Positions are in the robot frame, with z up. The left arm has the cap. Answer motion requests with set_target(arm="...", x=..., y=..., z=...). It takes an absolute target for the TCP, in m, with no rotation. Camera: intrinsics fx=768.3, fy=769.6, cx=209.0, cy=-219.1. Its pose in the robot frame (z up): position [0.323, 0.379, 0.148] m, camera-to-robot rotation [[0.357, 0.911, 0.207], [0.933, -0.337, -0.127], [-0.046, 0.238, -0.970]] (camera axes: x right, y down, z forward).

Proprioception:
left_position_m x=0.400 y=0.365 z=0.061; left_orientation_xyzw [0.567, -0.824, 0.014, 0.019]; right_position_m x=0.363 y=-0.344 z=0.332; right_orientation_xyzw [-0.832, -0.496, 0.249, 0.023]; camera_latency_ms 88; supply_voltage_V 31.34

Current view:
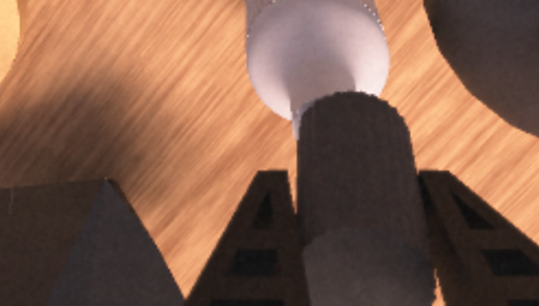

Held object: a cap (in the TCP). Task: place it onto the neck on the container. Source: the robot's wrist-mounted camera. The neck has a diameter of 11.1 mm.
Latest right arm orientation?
[-0.832, -0.496, 0.249, 0.023]

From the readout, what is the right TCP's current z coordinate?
0.332
